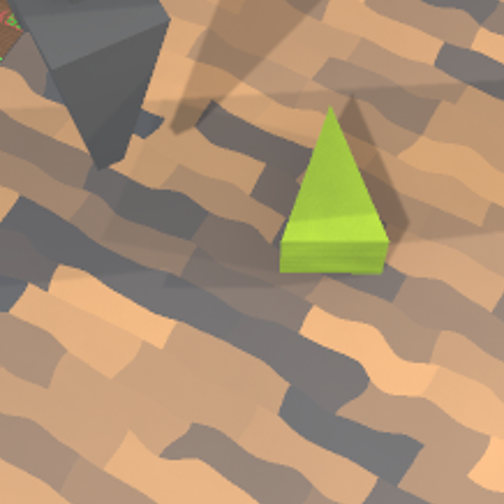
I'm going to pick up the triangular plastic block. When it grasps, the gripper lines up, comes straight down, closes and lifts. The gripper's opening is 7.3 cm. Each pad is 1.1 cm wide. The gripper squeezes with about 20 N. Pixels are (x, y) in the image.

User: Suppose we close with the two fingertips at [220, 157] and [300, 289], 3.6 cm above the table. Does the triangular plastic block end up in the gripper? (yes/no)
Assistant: no
